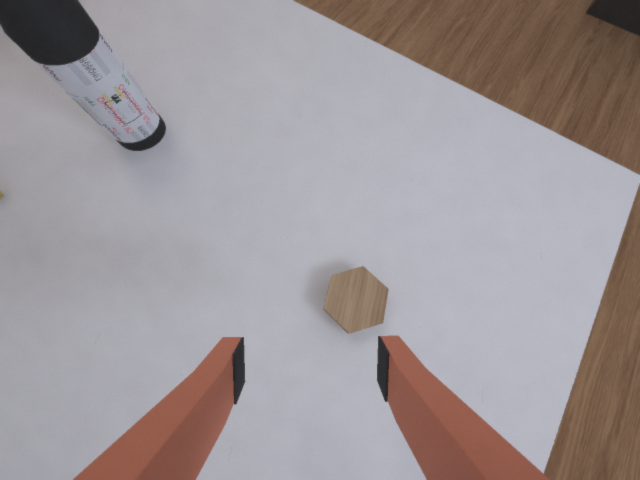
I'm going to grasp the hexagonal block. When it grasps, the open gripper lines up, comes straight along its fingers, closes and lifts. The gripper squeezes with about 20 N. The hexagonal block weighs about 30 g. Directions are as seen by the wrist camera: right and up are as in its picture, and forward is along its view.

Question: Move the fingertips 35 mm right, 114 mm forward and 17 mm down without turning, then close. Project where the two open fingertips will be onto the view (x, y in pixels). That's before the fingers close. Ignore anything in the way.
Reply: [319, 321] and [388, 320]

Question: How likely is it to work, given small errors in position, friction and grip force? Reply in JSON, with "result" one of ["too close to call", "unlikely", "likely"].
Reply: {"result": "unlikely"}

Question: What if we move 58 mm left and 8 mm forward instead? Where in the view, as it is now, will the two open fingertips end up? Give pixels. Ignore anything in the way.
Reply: [134, 352] and [259, 350]

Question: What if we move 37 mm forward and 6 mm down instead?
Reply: [261, 343] and [364, 342]

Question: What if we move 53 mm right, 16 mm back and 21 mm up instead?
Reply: [362, 324] and [512, 323]

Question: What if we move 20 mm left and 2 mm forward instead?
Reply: [203, 358] and [334, 356]
